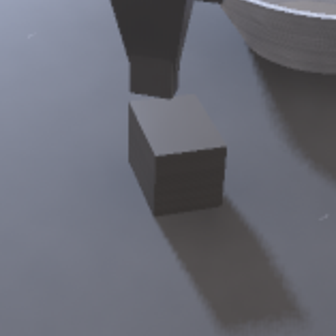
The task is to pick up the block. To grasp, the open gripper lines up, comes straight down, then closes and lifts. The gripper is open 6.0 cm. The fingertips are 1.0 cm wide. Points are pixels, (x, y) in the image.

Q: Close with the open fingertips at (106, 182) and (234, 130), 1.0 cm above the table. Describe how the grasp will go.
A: It's held firmly, and lifts cleanly.
